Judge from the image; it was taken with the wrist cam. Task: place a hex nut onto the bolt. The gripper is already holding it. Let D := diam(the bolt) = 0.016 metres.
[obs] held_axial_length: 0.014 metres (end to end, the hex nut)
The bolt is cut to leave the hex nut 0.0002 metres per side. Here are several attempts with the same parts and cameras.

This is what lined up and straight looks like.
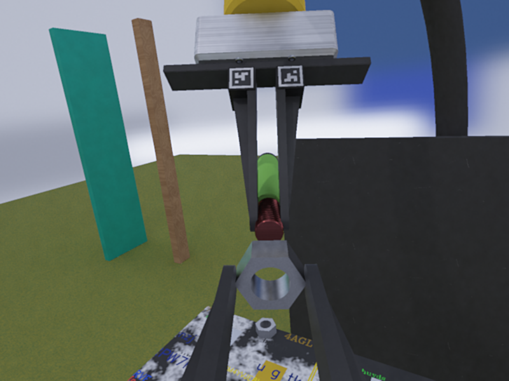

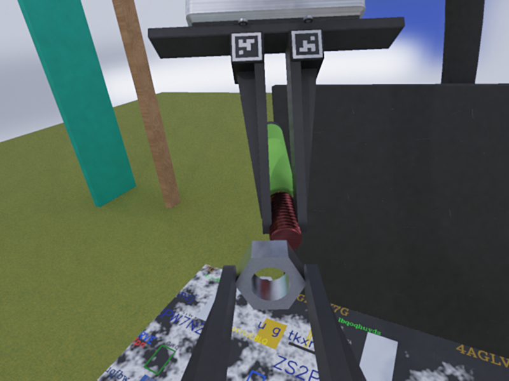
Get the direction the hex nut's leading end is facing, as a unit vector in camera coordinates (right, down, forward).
[0.03, -0.36, 0.93]

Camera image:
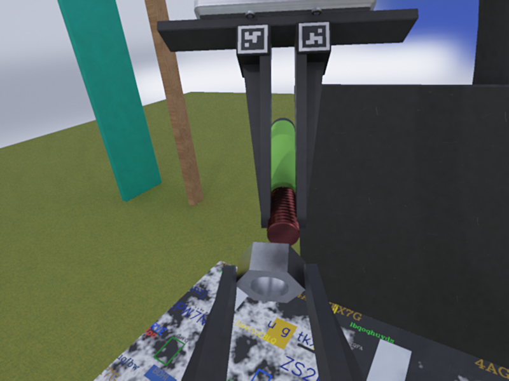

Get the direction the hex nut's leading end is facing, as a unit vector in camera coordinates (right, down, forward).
[0.12, -0.71, 0.70]

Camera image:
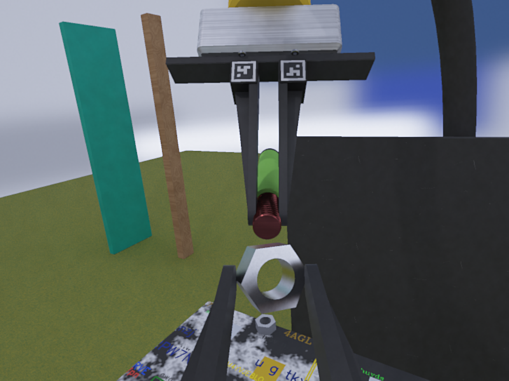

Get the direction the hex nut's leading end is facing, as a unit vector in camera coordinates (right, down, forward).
[-0.30, 0.08, 0.95]

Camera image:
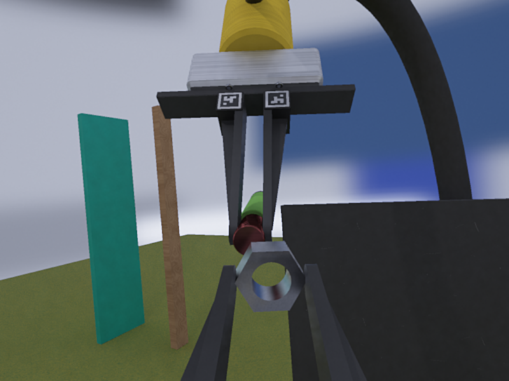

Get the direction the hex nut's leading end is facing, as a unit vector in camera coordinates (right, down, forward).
[-0.04, -0.14, 0.99]

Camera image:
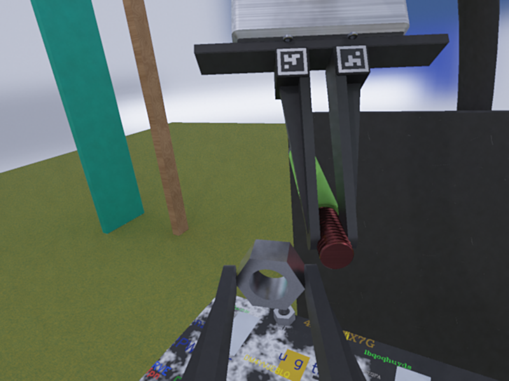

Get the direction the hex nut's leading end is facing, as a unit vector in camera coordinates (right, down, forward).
[0.19, -0.44, 0.88]

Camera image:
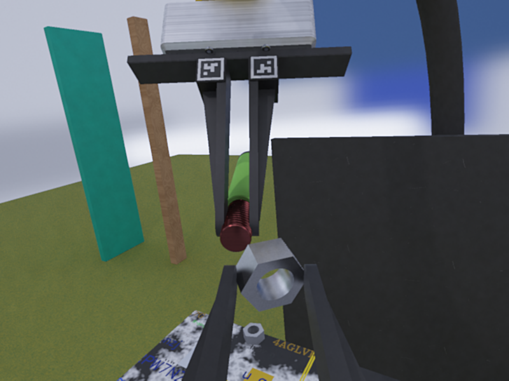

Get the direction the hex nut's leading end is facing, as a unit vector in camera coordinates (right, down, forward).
[-0.30, -0.42, 0.86]

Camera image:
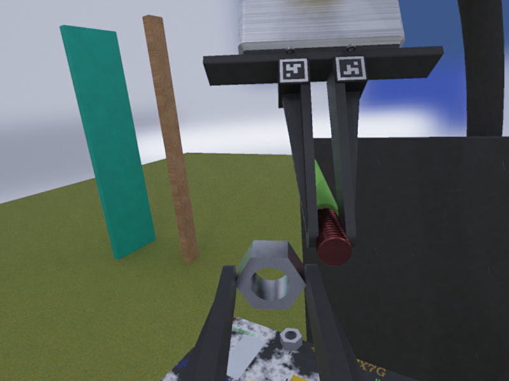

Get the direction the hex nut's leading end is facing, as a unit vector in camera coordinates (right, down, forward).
[0.09, -0.37, 0.93]
